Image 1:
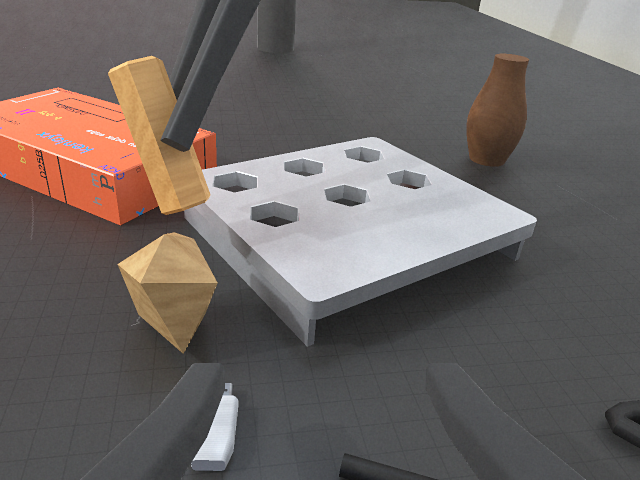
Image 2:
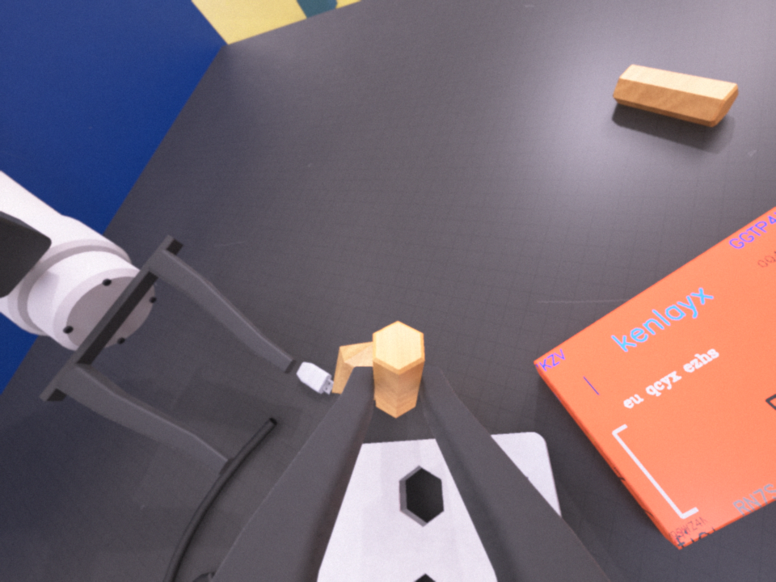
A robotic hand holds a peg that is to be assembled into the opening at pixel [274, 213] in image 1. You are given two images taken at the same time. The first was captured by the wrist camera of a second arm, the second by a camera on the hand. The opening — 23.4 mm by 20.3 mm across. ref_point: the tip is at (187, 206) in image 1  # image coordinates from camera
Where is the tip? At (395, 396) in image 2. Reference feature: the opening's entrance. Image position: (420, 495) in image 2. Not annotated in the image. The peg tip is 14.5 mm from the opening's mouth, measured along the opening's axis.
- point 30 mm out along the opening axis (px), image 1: (277, 147)
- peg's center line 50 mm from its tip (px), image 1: (138, 73)
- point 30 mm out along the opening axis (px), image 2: (391, 500)
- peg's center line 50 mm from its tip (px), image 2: (398, 349)
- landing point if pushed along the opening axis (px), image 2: (407, 400)
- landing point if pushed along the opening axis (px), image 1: (189, 240)

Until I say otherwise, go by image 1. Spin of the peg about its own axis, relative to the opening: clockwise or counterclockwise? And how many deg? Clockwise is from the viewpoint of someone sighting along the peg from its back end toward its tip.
0°

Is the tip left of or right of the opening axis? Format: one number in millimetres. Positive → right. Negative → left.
-34.5

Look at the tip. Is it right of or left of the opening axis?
left

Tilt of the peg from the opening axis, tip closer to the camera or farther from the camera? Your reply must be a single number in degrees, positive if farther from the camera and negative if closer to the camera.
-20

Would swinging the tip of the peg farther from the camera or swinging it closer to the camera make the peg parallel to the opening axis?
farther

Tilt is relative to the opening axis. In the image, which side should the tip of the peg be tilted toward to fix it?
Left

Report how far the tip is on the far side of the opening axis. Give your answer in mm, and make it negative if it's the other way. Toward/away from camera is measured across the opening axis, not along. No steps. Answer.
-21.7

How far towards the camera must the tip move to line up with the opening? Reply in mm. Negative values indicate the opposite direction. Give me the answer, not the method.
-21.7

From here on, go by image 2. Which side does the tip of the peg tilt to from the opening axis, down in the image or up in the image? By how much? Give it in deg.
down, 12°

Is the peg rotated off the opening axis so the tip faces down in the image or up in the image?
down

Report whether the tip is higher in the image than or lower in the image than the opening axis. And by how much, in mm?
higher, 39.5 mm

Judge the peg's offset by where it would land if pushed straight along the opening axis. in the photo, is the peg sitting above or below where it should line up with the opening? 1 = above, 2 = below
1

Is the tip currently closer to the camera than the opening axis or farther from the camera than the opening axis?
farther

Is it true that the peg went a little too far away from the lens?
Yes
